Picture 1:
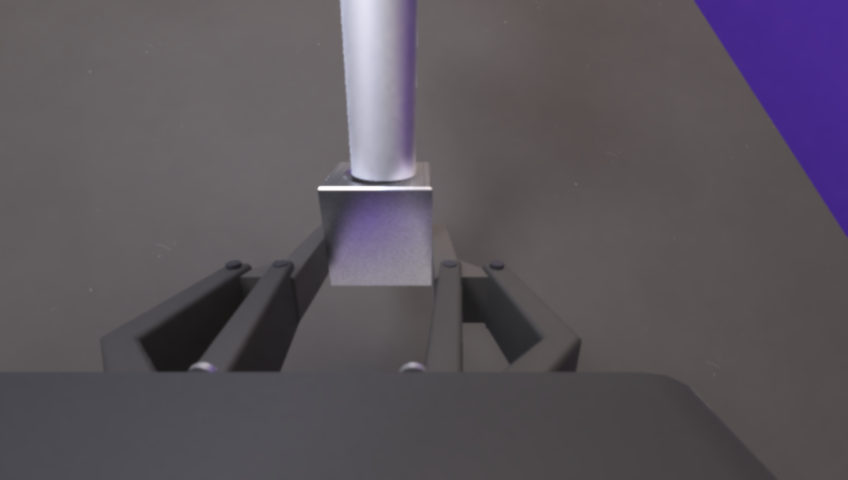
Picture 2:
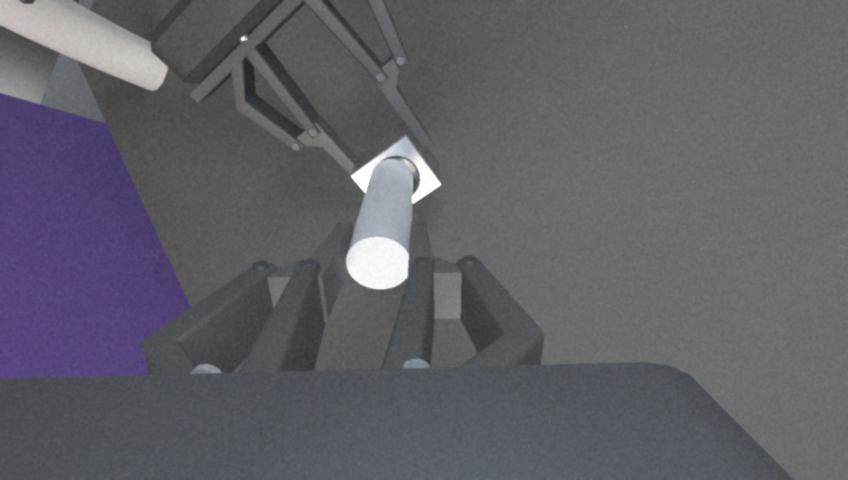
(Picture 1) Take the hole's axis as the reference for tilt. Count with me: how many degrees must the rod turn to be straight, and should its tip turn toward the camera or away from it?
1.7 degrees, away from the camera.
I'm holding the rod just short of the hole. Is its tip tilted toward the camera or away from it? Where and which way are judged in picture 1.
Toward the camera.
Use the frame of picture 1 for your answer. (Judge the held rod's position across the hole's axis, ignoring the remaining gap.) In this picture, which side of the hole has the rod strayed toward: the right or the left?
It has strayed toward the right.
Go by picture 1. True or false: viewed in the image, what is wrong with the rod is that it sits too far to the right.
True
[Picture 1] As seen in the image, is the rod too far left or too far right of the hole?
Too far right
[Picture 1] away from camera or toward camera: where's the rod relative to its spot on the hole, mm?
toward camera, 2 mm
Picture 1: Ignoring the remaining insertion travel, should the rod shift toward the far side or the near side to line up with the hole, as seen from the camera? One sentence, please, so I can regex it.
It should shift toward the far side.
